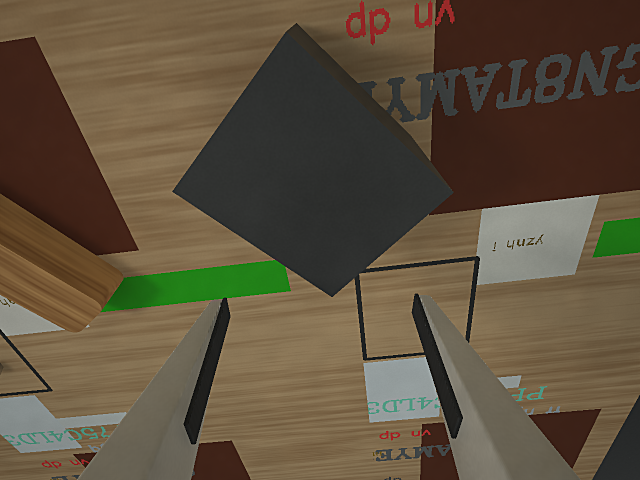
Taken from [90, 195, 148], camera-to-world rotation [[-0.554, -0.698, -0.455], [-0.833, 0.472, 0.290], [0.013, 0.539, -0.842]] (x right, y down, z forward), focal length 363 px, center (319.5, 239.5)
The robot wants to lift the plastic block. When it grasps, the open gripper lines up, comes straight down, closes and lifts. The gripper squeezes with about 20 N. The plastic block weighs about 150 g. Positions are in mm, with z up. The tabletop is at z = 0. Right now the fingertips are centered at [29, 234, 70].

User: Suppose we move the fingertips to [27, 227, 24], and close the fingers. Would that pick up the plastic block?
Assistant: No.
